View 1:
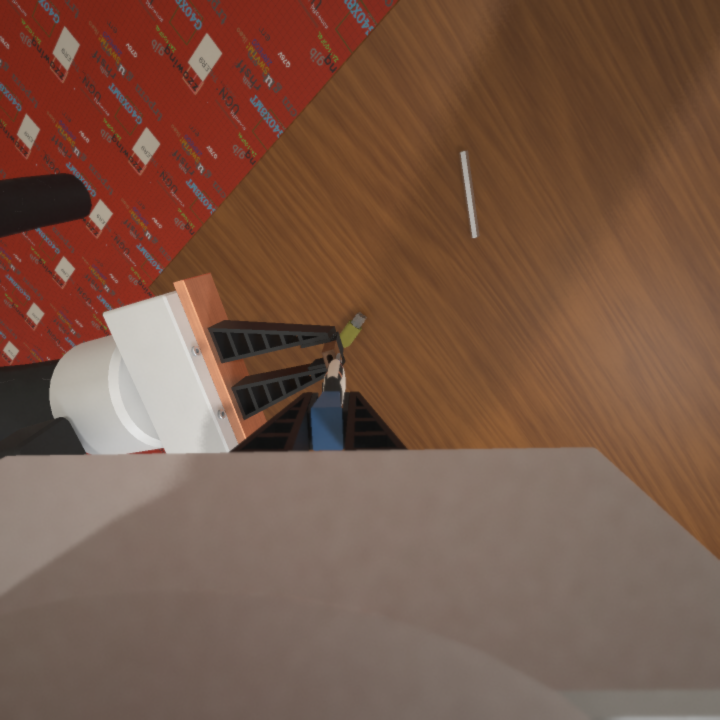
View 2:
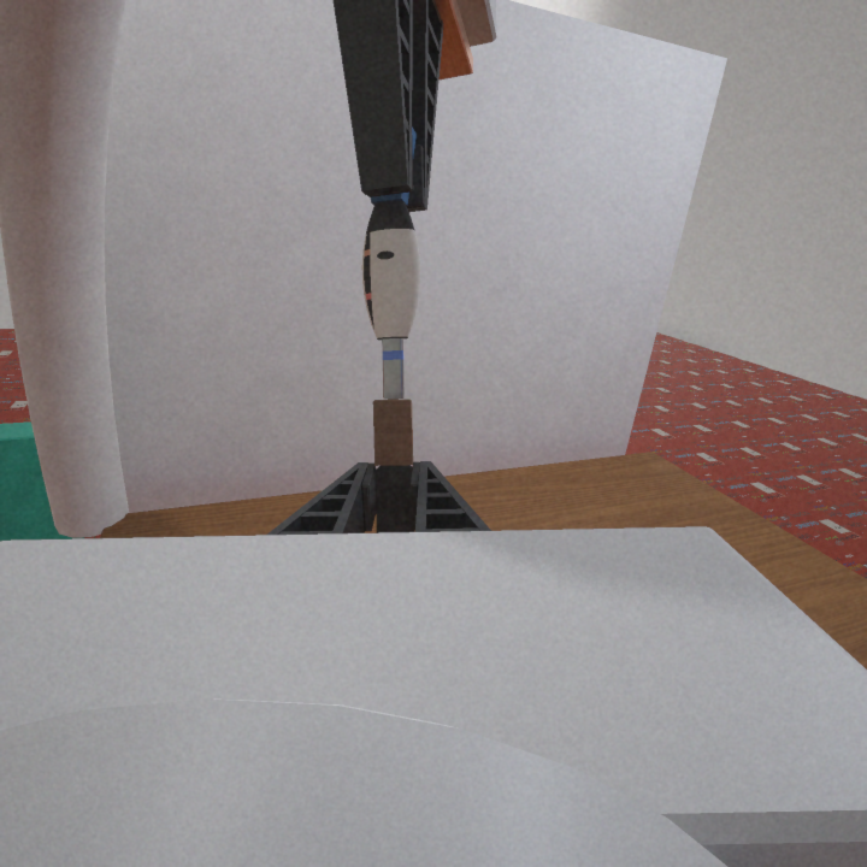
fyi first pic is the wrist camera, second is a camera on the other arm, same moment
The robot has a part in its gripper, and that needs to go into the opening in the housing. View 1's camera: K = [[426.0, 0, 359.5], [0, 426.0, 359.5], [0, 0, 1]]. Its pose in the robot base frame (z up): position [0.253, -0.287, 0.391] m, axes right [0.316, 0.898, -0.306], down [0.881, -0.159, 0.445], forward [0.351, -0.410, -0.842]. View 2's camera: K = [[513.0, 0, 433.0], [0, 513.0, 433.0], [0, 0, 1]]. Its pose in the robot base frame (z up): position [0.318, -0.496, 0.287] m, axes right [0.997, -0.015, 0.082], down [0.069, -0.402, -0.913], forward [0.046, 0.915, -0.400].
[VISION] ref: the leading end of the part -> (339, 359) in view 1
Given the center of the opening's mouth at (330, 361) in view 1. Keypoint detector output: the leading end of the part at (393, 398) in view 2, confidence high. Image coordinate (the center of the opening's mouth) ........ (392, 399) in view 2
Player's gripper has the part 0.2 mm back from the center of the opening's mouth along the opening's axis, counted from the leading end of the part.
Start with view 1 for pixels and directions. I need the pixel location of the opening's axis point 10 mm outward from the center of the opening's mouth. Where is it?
(329, 368)

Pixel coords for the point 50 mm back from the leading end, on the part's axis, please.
(331, 403)

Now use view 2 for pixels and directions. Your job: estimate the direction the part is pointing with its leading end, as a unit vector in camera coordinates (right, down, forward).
[0.02, 1.00, 0.06]

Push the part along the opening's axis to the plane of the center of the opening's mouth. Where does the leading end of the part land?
(393, 399)

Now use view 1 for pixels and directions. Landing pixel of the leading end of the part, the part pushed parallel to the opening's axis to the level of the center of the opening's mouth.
(339, 359)

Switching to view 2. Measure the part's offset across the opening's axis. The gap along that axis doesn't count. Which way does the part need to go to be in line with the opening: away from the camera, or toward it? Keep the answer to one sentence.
It needs to go toward the camera.

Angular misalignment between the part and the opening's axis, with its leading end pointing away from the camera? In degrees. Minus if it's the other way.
0

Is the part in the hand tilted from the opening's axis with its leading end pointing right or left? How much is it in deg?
0°

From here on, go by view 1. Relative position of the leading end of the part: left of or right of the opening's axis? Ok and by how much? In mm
right, 3.2 mm
